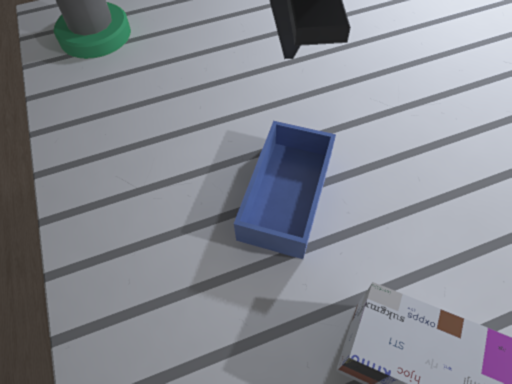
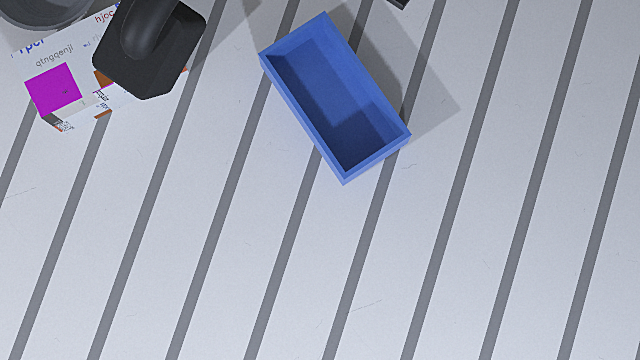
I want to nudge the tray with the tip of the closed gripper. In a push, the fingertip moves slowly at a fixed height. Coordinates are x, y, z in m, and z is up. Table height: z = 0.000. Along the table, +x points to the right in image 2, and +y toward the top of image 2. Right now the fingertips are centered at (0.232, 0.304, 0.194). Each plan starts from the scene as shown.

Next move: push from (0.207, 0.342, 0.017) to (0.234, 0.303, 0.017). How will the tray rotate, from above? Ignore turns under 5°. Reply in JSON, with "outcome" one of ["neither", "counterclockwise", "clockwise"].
{"outcome": "neither"}

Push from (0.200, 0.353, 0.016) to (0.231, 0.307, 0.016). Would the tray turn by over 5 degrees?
No

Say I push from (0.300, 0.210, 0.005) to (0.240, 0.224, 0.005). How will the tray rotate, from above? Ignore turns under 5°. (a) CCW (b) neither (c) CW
c

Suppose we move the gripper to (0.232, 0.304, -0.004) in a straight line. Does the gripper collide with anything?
Yes

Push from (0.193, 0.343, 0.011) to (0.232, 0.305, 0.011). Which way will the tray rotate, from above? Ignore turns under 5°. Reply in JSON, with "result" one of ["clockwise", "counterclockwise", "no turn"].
{"result": "no turn"}

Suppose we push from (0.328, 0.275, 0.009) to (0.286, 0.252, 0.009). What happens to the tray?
It slides, and turns clockwise by about 20° (seen from above).
